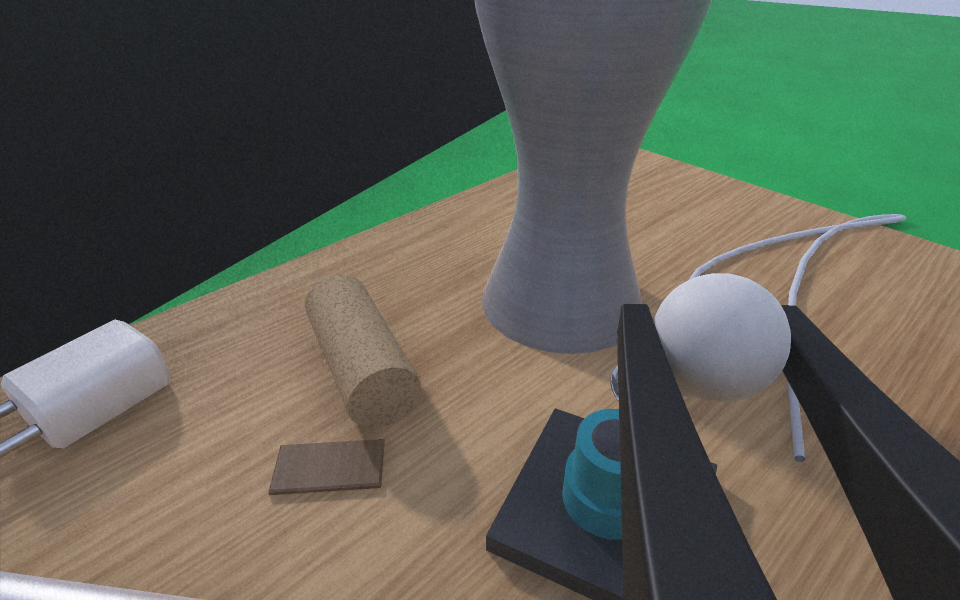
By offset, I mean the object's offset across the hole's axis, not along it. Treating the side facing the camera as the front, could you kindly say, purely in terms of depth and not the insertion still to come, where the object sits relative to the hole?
Behind it
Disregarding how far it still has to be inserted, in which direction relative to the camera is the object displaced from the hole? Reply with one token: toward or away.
away
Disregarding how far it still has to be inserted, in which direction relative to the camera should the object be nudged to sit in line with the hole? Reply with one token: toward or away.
toward
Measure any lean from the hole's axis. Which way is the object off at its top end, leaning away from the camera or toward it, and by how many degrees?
Toward the camera, 13°
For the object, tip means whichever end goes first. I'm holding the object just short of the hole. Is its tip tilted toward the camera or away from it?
Away from the camera.
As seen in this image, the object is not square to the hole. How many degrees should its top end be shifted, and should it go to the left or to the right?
30 degrees, to the left
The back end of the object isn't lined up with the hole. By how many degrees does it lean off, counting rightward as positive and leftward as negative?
+30°
